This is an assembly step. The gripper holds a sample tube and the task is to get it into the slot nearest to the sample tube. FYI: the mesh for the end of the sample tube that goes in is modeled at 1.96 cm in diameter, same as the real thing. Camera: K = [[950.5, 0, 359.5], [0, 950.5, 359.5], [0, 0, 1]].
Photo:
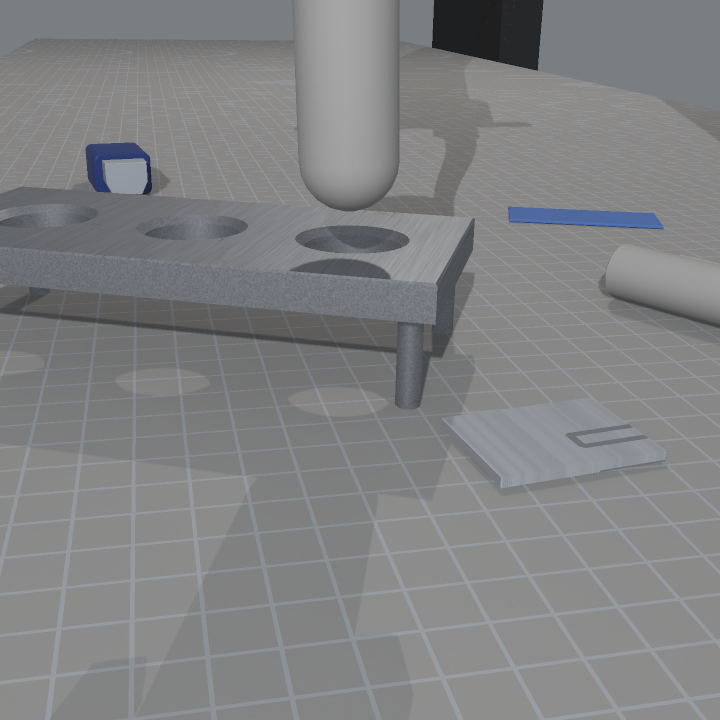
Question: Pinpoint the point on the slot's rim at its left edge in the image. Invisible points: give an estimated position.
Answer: (303, 237)
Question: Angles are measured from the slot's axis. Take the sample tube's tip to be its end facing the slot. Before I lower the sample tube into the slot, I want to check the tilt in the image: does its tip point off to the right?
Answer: Yes
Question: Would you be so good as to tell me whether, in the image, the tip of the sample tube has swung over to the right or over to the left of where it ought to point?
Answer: It has swung 2° over to the right.
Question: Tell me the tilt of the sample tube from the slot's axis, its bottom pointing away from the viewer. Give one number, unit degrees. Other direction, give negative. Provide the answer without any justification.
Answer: 0
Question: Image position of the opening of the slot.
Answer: (352, 238)
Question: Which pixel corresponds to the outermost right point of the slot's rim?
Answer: (401, 239)
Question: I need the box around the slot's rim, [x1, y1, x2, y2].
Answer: [303, 227, 401, 251]
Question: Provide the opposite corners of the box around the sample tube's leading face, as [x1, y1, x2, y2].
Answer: [340, 207, 359, 211]
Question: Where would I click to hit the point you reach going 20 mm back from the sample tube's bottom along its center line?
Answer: (348, 105)
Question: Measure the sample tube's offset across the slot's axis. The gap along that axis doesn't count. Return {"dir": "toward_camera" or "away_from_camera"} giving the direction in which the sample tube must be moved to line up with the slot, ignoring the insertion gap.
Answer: {"dir": "away_from_camera"}
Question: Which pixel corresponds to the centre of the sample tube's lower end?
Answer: (350, 209)
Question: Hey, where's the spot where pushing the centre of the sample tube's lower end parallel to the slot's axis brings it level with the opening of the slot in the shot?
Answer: (349, 250)
